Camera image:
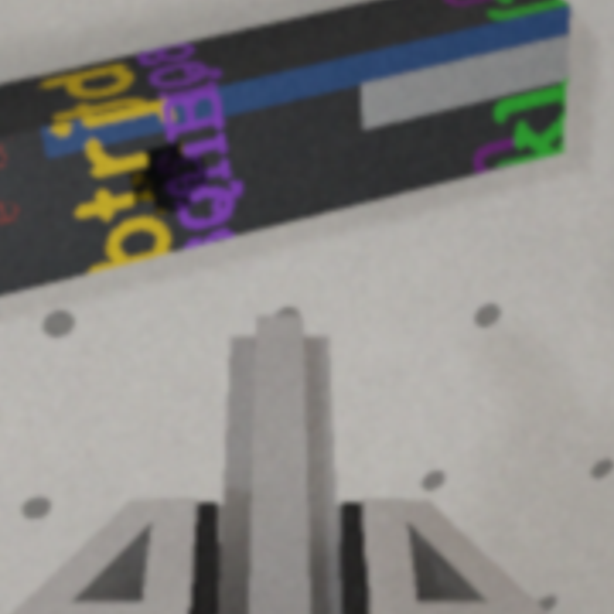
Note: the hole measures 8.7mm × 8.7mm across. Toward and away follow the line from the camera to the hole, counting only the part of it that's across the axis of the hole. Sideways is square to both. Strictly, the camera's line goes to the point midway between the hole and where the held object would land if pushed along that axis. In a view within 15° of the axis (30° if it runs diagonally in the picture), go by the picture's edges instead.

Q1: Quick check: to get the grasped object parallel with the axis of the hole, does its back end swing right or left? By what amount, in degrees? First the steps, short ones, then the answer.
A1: Tip at [279, 354]
20 mm back along its center line: [279, 524]
If it were straight, that would be at [362, 510]
The difference has a component of 80.0 px left
At about 13.5 px/mm, that's 80.0 / 13.5 = 5.9 mm
Its back end leans asin(5.9 / 20) = 17° that way, so its tip points right
So: right, 17 deg
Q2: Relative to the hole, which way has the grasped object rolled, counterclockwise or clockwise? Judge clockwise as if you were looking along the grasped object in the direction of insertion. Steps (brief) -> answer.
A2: Across its tip, its midline runs from [230, 354] to [328, 354]
Matched to the hole, that would run from [231, 357] to [328, 350]
So it's rolled about 5° clockwise
So: clockwise
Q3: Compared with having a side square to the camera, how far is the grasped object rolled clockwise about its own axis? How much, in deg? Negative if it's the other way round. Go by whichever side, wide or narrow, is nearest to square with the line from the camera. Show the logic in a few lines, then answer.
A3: Across its tip, its midline runs from [230, 354] to [328, 354]
Square to the camera, that would run from [230, 354] to [328, 354]
So it's rolled about 0°
So: 0
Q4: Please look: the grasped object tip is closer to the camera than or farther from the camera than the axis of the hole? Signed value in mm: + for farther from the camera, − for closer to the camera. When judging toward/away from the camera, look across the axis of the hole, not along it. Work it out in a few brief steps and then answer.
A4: Tip at [279, 354], hole at [169, 179]
Gap along the axis ≈ 40.6 mm
Pushed straight in, it lands at [163, 136]
Its miss has a component of 40.4 px closer to the camera
Scale that way ≈ 7.88 px/mm
Offset = 40.4 / 7.88 = 5.1 mm
So: -5.1
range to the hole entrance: 15.2 cm
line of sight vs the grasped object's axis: 39 deg
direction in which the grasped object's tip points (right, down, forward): [0.00, -0.62, 0.78]
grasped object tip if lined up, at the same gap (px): [283, 401]
